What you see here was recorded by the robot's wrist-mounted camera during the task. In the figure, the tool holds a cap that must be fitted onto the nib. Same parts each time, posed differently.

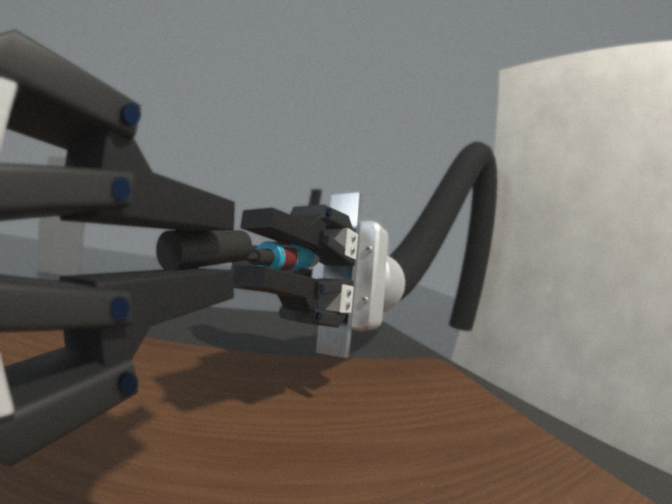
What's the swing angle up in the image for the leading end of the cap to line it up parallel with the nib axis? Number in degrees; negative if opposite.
-3.4
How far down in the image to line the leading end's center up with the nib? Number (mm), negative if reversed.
5
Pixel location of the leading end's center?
(239, 245)
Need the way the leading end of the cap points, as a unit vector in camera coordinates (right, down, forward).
[0.30, -0.06, 0.95]
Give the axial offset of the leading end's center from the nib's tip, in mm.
11

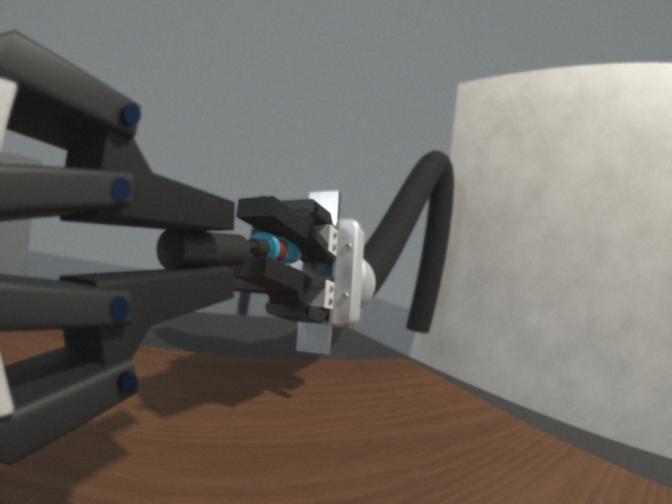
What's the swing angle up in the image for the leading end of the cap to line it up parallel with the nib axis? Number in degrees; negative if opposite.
-2.8
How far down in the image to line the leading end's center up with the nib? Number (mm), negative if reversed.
-2
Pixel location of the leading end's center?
(237, 249)
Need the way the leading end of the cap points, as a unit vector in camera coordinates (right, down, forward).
[0.26, 0.00, 0.97]
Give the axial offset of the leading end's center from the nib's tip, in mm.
6

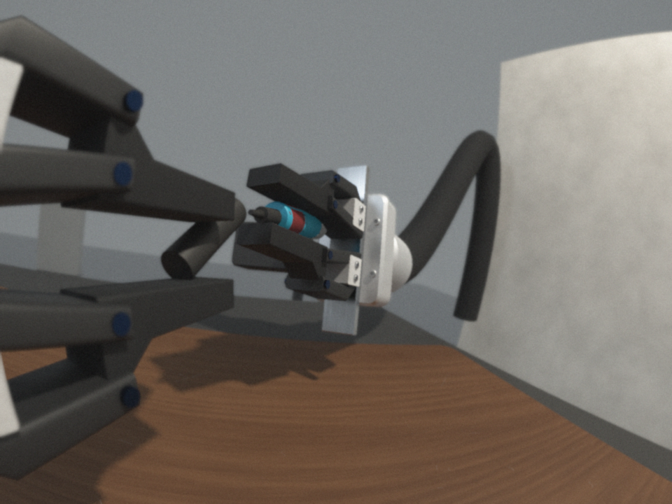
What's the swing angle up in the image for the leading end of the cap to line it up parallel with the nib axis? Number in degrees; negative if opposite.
-32.2
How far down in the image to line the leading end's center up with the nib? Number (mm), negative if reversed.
-1
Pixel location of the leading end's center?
(233, 210)
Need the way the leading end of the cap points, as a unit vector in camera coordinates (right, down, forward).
[0.21, -0.55, 0.81]
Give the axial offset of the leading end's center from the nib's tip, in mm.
9

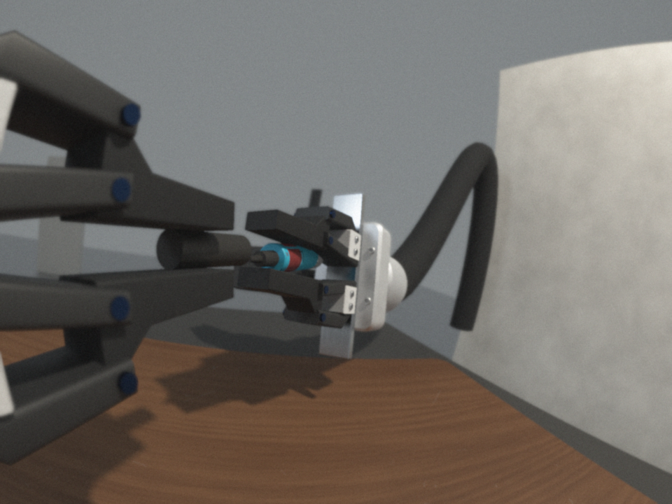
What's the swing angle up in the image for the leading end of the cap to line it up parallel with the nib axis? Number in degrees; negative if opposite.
0.4
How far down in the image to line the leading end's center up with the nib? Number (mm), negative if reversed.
4
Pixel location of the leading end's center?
(239, 250)
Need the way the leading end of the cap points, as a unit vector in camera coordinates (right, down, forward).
[0.30, 0.01, 0.96]
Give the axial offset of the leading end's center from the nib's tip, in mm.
12

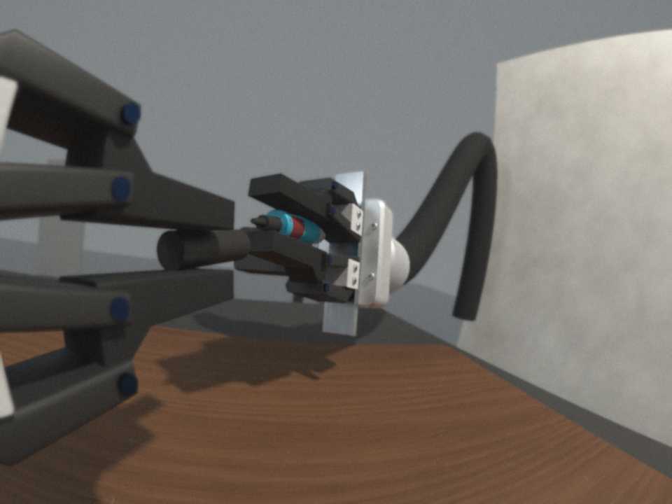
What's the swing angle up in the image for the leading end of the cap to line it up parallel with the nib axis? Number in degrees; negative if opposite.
-3.9
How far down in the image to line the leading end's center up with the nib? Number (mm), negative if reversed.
-10
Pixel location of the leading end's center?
(237, 244)
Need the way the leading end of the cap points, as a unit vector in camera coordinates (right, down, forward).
[0.26, -0.07, 0.96]
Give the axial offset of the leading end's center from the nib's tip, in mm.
12

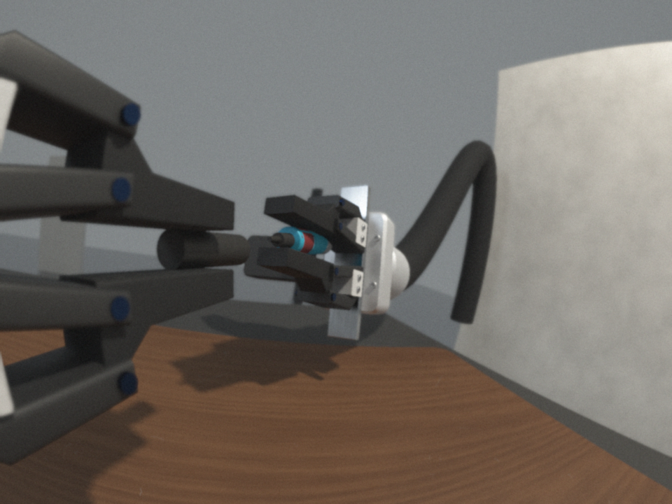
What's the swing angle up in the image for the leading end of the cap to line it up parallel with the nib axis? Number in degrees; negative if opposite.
0.0
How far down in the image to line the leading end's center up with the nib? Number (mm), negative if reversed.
-5
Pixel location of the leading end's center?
(237, 249)
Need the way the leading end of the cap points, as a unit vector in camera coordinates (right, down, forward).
[0.26, 0.00, 0.97]
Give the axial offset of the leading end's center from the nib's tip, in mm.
27

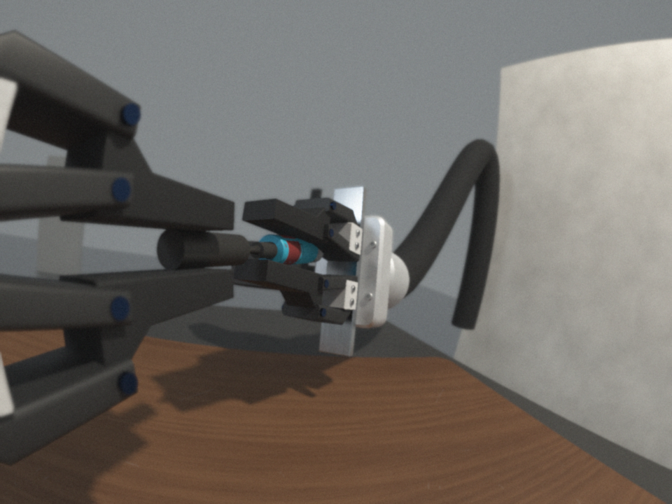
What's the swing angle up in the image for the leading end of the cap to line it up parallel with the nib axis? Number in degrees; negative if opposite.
0.0
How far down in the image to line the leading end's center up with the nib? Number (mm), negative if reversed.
0
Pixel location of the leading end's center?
(237, 249)
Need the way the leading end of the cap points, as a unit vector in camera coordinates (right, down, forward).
[0.26, 0.00, 0.97]
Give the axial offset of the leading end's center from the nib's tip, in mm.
6

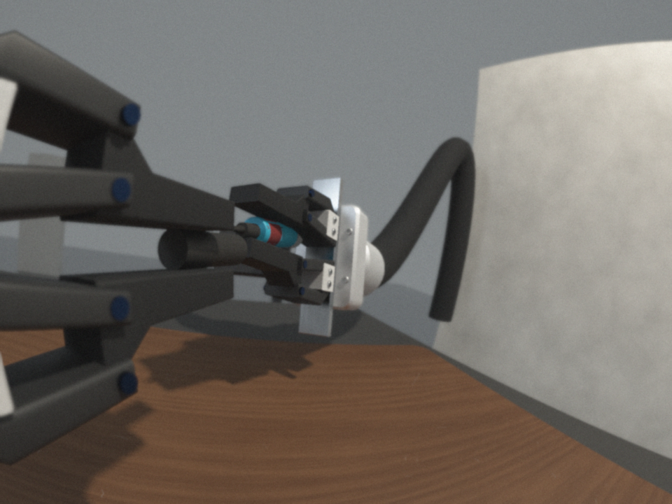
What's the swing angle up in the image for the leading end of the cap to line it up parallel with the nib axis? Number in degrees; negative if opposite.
0.0
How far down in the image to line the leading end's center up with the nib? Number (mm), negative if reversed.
-9
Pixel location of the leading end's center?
(234, 249)
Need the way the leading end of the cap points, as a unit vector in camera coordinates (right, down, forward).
[0.20, 0.00, 0.98]
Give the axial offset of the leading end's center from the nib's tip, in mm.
15
